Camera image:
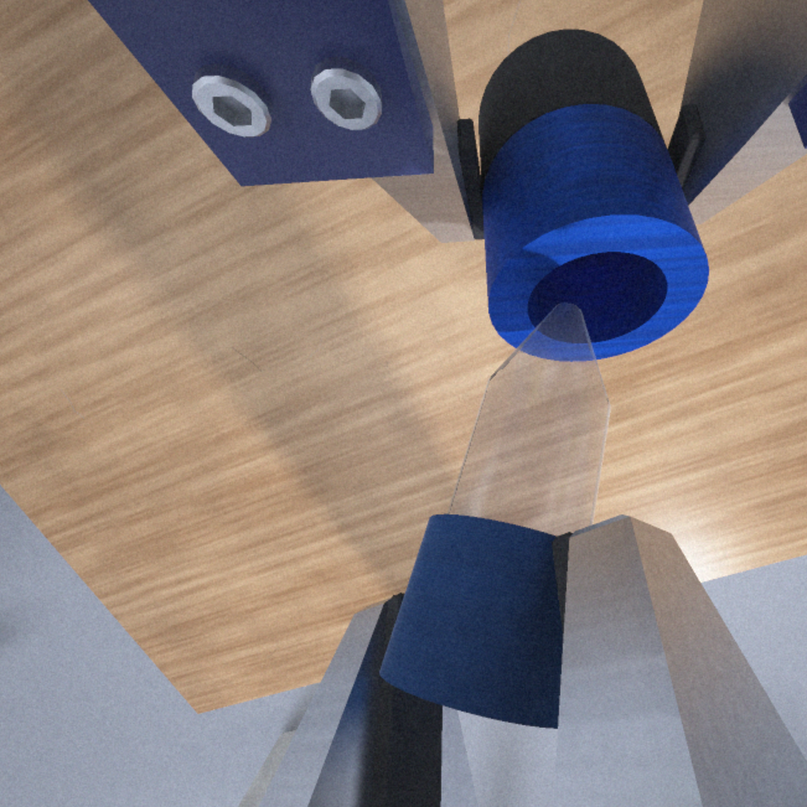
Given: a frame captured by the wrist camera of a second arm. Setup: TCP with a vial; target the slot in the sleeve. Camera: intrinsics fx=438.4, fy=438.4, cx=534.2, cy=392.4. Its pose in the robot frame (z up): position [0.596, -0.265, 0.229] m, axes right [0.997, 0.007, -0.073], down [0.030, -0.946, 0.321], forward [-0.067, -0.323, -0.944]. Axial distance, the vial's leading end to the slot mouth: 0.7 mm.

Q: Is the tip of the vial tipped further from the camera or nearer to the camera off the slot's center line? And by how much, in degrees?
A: 4° further
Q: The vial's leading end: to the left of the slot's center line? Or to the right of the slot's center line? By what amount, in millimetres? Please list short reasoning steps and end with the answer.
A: Tip at (568, 312), slot at (596, 304)
Gap along the axis ≈ 0.7 mm
Pushed straight in, it lands at (567, 307)
Its miss has a component of 29.4 px to the left
Scale that way ≈ 7.67 px/mm
Offset = 29.4 / 7.67 = 3.8 mm
Final answer: 3.8 mm left
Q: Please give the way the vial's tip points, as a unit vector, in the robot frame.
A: [0.16, 0.67, -0.72]
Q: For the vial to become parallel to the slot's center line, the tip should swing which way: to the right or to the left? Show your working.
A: Tip at (568, 312)
30 mm back along its center line: (514, 546)
If it were straight, that would be at (606, 552)
The difference has a component of 88.4 px to the left
At about 9.94 px/mm, that's 88.4 / 9.94 = 8.9 mm
Its tail end leans asin(8.9 / 30) = 17° that way, so its tip points to the right
Final answer: left
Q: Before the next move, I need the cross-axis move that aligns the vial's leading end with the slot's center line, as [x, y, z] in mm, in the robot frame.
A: [3.8, 0.5, -0.4]
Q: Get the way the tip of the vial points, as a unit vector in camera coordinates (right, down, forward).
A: [0.21, -0.86, 0.45]
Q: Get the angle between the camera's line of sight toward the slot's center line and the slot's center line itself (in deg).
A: 53
